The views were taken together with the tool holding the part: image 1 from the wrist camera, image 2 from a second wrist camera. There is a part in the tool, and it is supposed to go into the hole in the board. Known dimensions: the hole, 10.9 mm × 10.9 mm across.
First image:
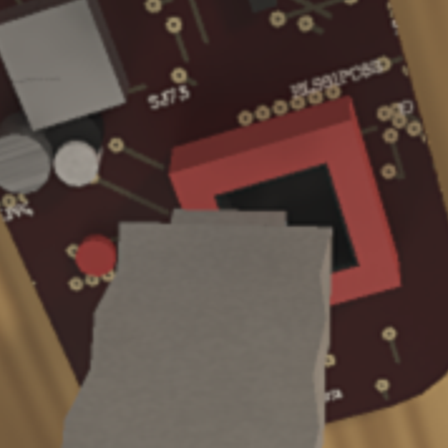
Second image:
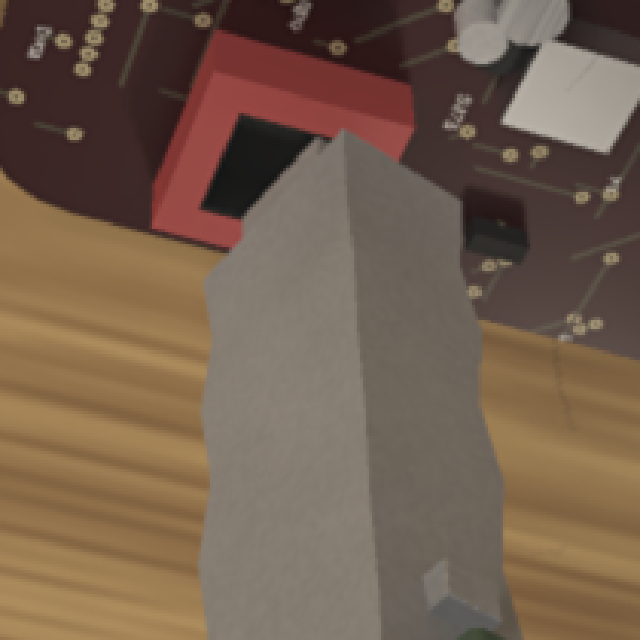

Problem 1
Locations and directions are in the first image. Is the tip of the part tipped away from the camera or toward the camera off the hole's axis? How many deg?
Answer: toward, 1°
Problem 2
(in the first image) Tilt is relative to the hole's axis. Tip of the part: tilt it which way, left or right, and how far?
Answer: 3° to the left
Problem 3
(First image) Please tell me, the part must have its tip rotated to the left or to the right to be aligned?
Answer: To the left.
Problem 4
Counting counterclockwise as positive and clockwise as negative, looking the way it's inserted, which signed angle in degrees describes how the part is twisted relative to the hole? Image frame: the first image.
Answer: -17°
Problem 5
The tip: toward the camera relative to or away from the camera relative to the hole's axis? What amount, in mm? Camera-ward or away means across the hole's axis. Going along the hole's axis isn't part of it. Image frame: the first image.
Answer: toward, 1 mm
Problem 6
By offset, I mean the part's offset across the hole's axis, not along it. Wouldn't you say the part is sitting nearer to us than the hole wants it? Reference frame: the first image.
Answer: Yes
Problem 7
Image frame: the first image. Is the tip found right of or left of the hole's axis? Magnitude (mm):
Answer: left, 5 mm
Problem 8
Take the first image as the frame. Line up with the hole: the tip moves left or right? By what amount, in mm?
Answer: right, 5 mm
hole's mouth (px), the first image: (287, 231)
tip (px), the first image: (231, 258)
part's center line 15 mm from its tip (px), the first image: (218, 339)
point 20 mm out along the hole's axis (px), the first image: (286, 330)
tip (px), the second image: (328, 203)
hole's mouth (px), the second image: (280, 178)
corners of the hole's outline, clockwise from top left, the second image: (242, 117), (358, 149), (316, 237), (204, 207)
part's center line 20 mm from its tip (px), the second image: (338, 358)
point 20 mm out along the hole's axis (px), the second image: (282, 332)
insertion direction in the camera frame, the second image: [-0.02, -0.69, 0.72]
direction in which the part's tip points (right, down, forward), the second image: [-0.03, -0.65, 0.76]
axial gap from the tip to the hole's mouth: 8 mm
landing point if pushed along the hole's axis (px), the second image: (326, 146)
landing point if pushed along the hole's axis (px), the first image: (233, 221)
